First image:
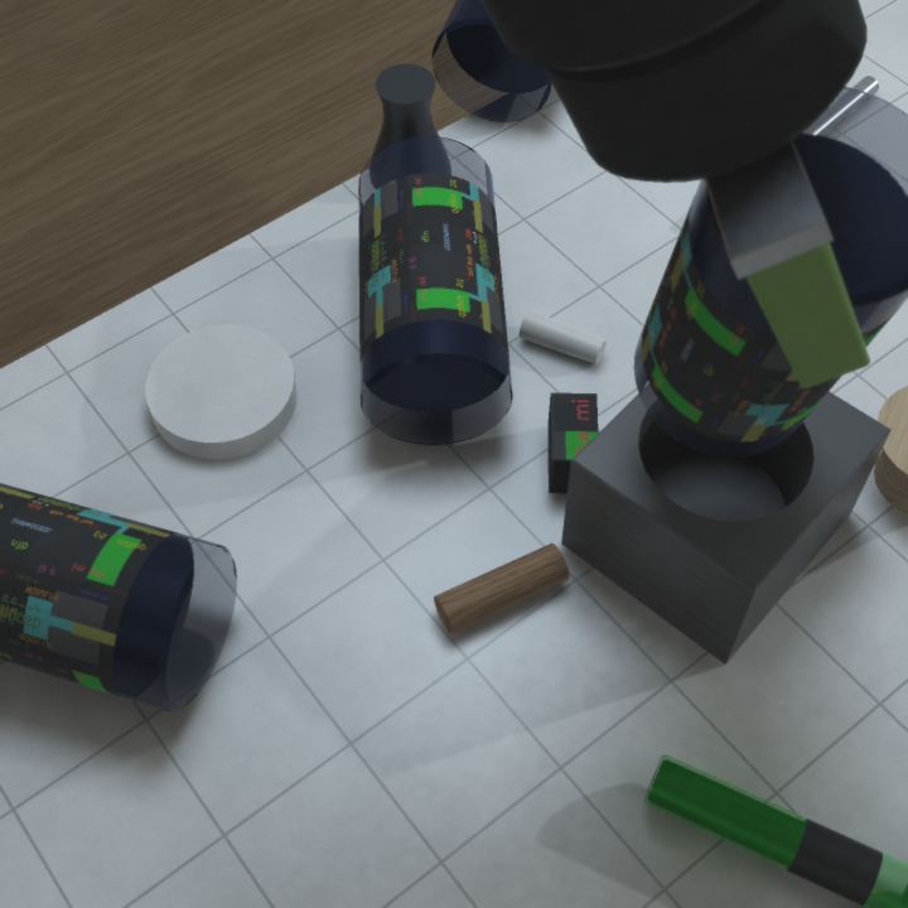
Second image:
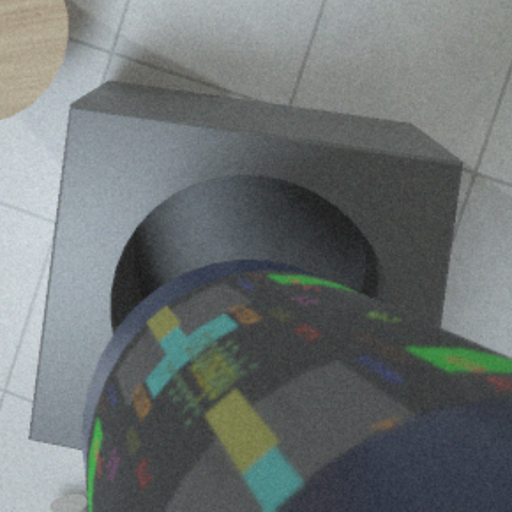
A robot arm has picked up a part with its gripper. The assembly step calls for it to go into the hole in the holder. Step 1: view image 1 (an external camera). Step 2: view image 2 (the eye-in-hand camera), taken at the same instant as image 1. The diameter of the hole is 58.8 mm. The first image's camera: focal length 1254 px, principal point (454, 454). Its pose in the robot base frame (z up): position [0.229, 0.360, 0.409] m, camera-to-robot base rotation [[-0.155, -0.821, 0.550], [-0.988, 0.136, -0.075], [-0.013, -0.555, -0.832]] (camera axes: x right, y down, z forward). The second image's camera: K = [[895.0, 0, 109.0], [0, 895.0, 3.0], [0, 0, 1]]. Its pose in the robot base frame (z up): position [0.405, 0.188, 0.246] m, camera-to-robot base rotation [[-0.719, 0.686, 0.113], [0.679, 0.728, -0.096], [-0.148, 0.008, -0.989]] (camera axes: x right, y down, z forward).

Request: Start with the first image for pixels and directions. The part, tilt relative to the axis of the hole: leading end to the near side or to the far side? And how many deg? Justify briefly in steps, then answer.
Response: Leading end at (723, 372)
50 mm back along its center line: (762, 307)
If it were straight, that would be at (752, 265)
The difference has a component of 34.0 px to the near side
At about 2.66 px/mm, that's 34.0 / 2.66 = 12.8 mm
Its back end leans asin(12.8 / 50) = 15° that way, so its leading end points to the far side
So: Far side, 15 deg
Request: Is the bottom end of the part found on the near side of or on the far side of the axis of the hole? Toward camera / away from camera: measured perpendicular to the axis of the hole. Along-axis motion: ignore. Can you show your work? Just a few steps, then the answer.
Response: The first image: leading end at (723, 372), hole at (725, 446)
The second image: leading end at (249, 431), hole at (248, 314)
Let g be the gap along the axis, d the offset away from the first image's camera, and s the offset to the right in the first image
s ≈ -7.2 mm
In the first image it looks 22.3 mm out along the axis: 0.58 g + 0.81 d + 0.01 s = 22.3
In the second image it looks -0.2 mm across the axis (right is positive): -0.97 d - 0.24 s = -0.2
Solving: g = 35.8 mm, d = 2.0 mm
So: Far side
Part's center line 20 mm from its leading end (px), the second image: (279, 472)
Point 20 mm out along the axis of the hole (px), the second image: (249, 352)
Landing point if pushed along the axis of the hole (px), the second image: (248, 350)
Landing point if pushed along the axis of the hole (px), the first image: (706, 436)
